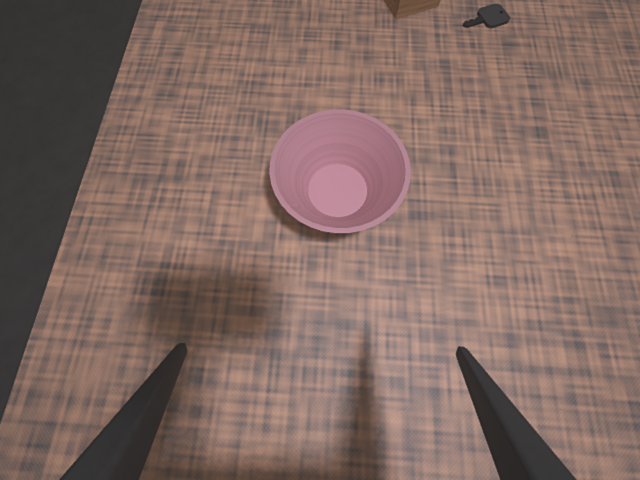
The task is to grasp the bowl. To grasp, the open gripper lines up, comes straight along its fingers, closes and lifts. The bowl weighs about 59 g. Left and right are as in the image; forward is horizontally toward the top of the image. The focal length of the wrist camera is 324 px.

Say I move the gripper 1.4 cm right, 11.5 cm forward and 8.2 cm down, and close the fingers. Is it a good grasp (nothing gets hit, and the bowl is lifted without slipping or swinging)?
Yes.
